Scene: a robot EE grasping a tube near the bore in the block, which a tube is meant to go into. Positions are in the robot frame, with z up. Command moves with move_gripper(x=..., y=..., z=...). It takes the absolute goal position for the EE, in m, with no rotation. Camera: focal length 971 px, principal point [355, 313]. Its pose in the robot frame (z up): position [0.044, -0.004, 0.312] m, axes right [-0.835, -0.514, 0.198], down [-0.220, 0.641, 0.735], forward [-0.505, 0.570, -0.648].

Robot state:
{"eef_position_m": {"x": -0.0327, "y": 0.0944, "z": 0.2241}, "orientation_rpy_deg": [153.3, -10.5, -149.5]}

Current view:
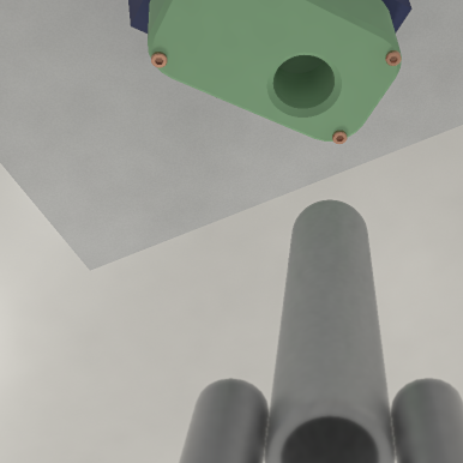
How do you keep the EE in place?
move_gripper(x=-0.0327, y=0.0944, z=0.2241)

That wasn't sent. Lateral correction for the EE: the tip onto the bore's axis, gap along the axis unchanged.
move_gripper(x=-0.0359, y=0.0996, z=0.2244)
